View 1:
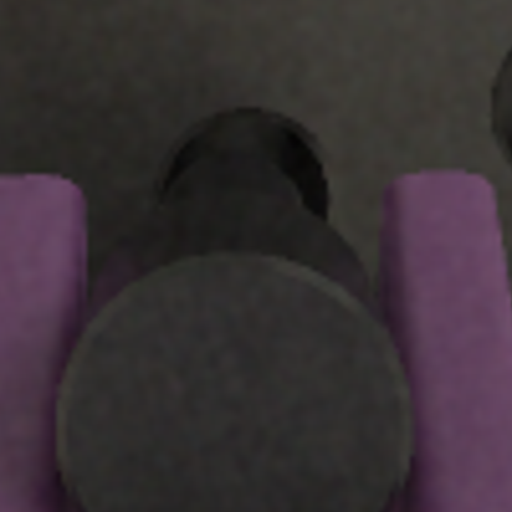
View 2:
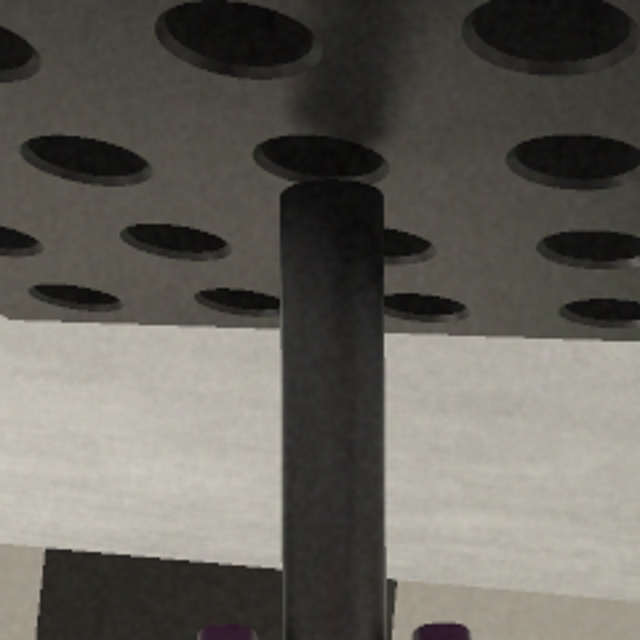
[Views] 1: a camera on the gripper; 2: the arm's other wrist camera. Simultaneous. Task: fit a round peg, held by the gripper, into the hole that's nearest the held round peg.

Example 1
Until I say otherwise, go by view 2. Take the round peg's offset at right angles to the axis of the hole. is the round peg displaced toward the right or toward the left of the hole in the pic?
toward the right

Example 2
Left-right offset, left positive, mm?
-1 mm

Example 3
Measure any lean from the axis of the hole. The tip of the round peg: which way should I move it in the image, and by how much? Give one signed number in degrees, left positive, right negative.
-6°

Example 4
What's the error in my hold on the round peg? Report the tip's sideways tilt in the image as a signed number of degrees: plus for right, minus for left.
-6°

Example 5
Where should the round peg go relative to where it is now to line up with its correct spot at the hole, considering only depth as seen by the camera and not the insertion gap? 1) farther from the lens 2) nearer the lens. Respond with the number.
1
